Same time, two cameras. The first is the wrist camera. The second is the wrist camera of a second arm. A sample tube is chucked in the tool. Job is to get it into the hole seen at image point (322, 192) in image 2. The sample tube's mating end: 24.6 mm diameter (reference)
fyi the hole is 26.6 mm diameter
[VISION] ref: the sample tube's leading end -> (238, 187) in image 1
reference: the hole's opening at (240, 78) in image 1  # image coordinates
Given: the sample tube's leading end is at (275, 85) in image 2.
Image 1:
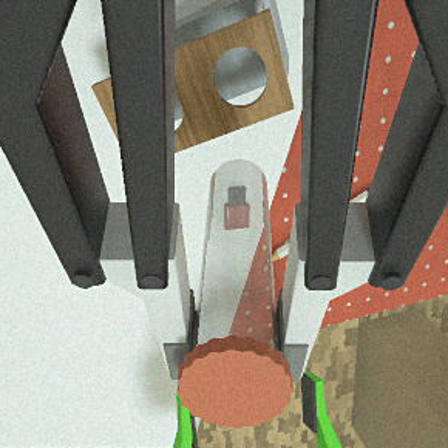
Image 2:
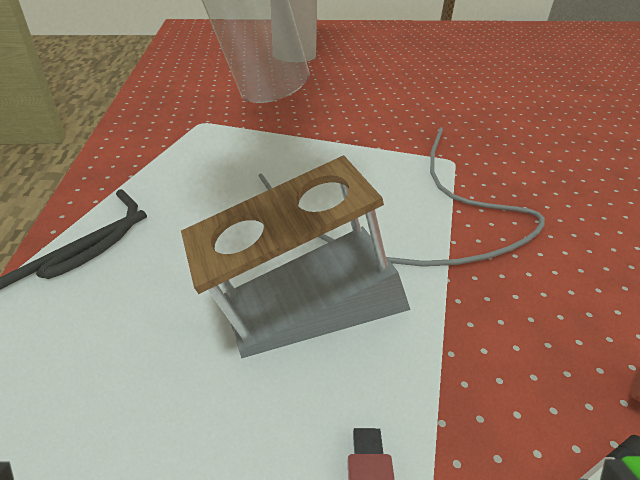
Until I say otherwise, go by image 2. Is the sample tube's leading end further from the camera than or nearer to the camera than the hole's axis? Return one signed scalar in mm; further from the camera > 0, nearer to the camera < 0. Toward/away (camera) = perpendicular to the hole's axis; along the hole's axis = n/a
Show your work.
Image 2: tip at (275, 85), hole at (322, 192)
Image 1: tip at (238, 187), hole at (240, 78)
Let g be the gap along the axis, d the offset away from image 2's camera, and s the offset to the right in image 2
s ≈ -3.8 mm
In image 2 it looks 39.6 mm out along the axis: 0.8 g + 0.6 d + 0.01 s = 39.6
In image 1 it looks 39.6 mm out along the axis: 0.27 g - 0.95 d - 0.16 s = 39.6
Solving: g = 66.2 mm, d = -22.2 mm
=> -22.2
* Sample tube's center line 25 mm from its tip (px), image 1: (237, 216)
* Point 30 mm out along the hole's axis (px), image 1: (239, 100)
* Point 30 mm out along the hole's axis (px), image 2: (304, 140)
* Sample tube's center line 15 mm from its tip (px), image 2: (260, 41)
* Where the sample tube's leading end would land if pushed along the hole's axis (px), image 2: (324, 224)
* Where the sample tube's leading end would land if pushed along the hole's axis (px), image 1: (239, 127)
